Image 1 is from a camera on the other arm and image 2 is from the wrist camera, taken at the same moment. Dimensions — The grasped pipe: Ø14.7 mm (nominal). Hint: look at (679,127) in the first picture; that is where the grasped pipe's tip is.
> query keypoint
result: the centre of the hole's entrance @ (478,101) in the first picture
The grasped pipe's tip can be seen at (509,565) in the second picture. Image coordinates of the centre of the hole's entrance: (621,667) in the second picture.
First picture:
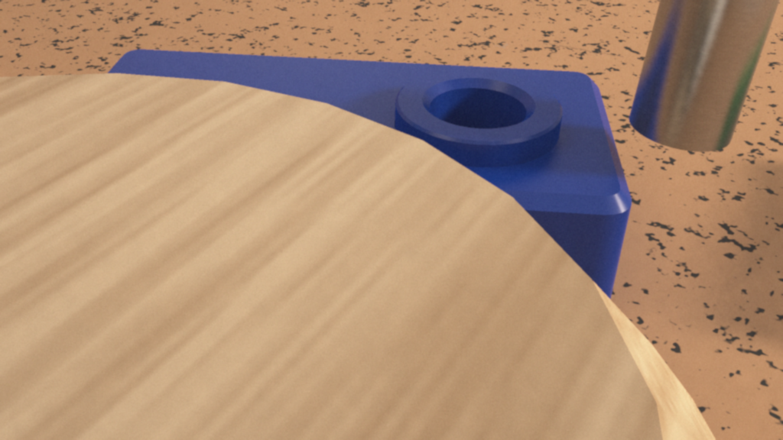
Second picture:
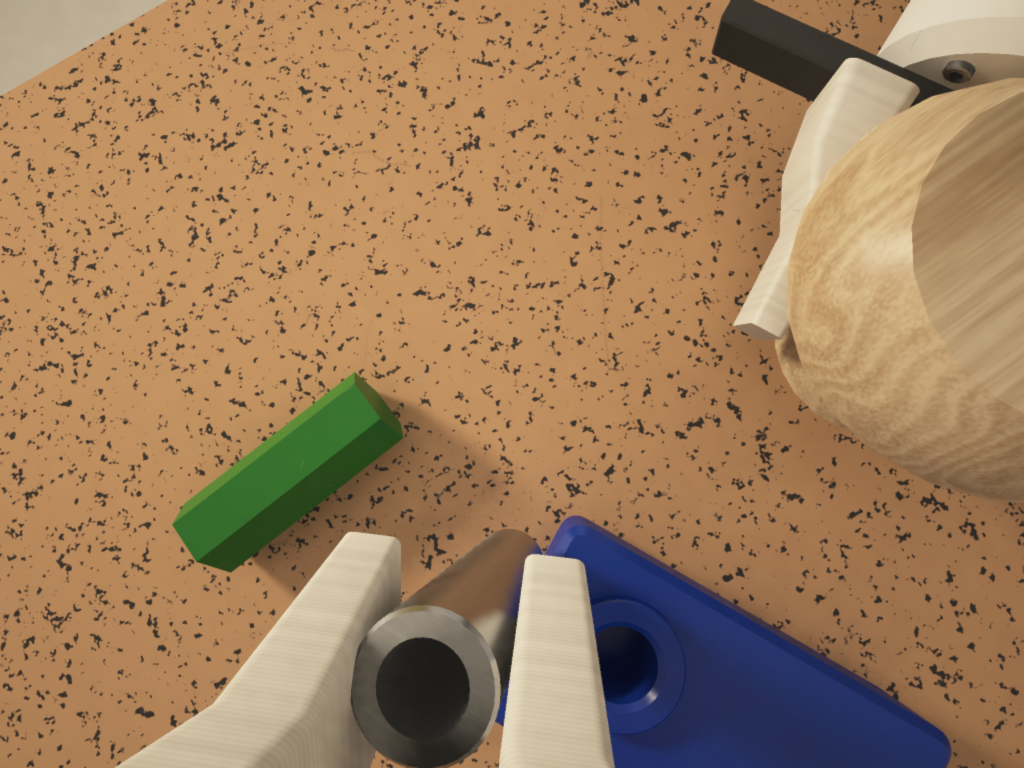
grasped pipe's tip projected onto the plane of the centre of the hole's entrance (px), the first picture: (678,130)
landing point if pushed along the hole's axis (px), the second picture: (509,564)
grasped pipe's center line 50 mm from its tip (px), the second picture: (457,638)
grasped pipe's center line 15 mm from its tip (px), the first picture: (709,30)
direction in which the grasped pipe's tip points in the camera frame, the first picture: [-0.08, 0.83, 0.55]
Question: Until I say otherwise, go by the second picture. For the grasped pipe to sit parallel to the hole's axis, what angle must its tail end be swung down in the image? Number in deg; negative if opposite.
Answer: 0.6
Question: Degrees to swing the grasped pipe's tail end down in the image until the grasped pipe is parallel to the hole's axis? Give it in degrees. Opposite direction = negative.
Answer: 0.6
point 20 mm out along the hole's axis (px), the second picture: (637,711)
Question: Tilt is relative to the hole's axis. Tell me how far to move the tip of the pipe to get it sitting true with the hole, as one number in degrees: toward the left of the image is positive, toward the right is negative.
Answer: 3.4°
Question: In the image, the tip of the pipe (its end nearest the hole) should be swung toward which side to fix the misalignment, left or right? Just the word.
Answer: left
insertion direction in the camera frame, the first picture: [-0.02, 0.83, 0.56]
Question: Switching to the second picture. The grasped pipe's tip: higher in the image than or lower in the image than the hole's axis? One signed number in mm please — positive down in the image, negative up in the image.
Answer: -19.8
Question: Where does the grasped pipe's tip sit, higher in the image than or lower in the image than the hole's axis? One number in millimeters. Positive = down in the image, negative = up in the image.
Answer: -19.8
